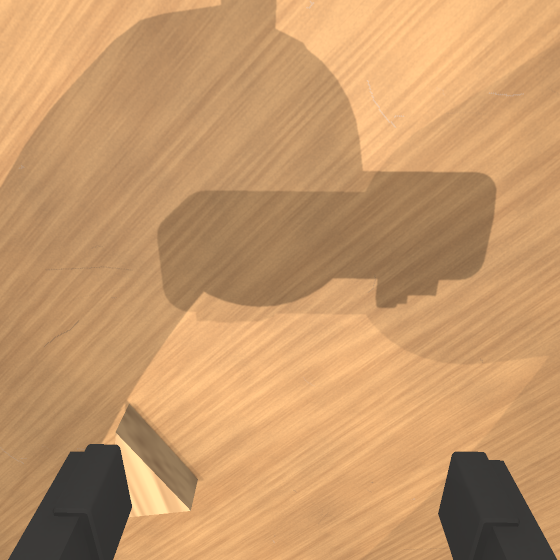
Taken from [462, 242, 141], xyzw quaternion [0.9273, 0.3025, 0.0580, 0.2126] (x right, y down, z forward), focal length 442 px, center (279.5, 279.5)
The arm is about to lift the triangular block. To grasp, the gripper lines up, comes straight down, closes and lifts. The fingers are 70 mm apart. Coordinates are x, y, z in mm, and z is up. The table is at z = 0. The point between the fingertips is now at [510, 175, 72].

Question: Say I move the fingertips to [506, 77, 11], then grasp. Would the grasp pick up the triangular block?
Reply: Yes.

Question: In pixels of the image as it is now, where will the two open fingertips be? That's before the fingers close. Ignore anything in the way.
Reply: [61, 484] and [226, 487]

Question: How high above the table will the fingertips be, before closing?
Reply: 11 mm

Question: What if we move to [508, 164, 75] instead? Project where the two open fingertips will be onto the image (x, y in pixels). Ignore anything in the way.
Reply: [94, 512] and [409, 519]

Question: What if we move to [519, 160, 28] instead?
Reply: [175, 404] and [389, 408]
